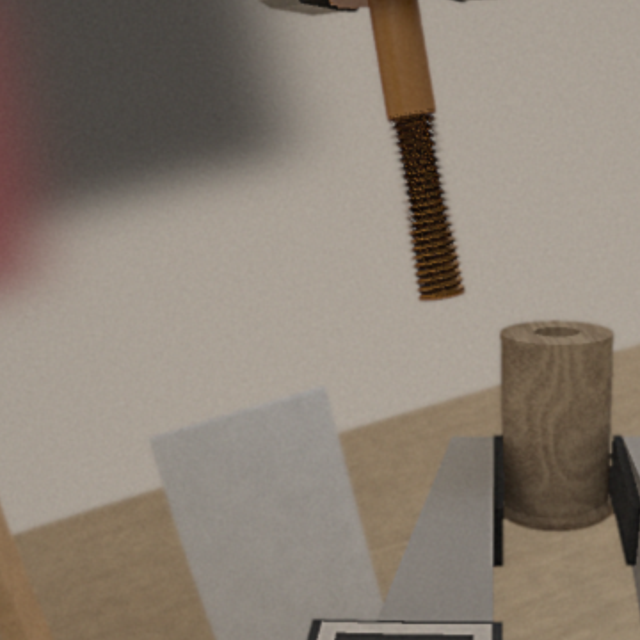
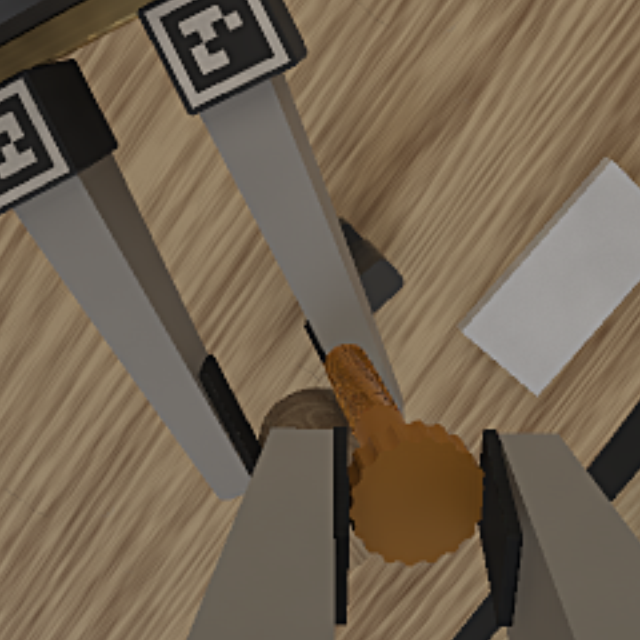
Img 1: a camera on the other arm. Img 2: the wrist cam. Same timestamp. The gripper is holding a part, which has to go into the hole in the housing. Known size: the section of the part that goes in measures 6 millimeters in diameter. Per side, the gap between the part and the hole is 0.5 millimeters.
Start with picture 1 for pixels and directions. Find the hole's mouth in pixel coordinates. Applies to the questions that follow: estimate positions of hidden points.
(556, 331)
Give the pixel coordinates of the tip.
(442, 296)
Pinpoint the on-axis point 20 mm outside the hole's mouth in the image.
(557, 199)
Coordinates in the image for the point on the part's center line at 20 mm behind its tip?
(414, 128)
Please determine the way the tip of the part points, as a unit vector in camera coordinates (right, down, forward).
[0.15, 0.94, 0.32]
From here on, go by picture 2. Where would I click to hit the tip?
(346, 364)
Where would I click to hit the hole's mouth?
(324, 527)
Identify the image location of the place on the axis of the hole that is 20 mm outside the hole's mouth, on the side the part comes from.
(328, 602)
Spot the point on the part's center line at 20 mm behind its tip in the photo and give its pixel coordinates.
(377, 423)
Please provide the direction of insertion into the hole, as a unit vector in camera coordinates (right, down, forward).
[-0.03, -0.43, 0.90]
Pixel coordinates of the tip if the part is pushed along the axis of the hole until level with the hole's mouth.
(342, 335)
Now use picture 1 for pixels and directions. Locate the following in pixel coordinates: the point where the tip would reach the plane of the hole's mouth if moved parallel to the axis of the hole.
(444, 379)
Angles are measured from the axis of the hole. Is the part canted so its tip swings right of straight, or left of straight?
Right
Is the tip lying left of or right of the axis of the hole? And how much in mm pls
15 mm left
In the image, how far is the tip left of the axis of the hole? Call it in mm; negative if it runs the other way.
15
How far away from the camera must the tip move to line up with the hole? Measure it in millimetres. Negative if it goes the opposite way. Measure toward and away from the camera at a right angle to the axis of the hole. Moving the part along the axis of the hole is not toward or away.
27
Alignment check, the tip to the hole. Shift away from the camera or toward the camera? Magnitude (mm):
27 mm away
